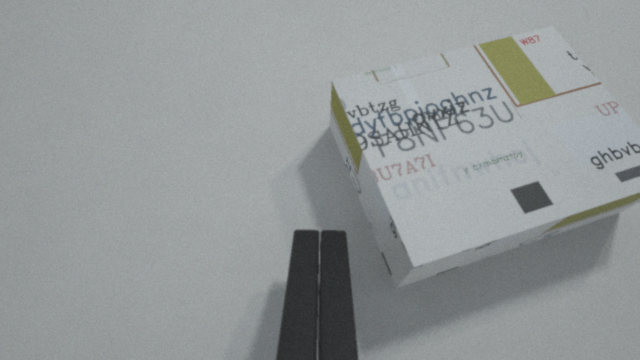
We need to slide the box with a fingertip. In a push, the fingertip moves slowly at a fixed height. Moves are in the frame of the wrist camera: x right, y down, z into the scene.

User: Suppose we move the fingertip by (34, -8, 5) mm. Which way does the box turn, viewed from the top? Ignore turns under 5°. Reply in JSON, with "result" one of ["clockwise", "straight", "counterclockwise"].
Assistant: {"result": "counterclockwise"}

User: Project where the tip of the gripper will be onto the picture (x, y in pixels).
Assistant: (448, 213)

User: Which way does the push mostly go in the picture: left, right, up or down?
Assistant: right

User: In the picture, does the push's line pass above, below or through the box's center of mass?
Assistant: Below it

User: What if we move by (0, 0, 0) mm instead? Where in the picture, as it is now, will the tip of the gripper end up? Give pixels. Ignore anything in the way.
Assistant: (318, 247)
